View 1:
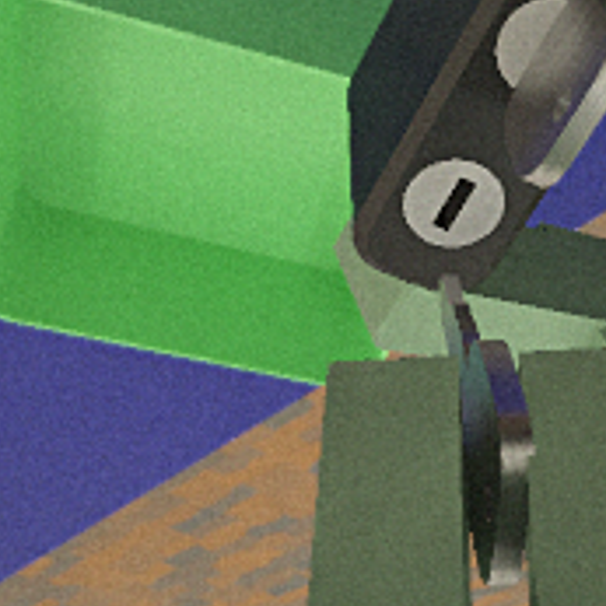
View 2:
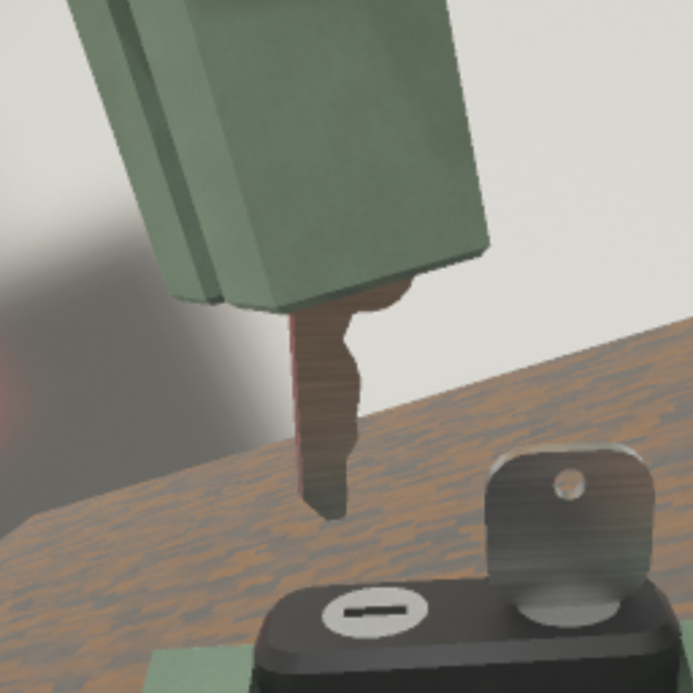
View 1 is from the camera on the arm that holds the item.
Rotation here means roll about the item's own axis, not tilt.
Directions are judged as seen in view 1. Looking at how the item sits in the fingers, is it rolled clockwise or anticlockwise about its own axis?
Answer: clockwise
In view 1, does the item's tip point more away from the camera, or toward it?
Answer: away
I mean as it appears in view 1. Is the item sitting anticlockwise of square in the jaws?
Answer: no
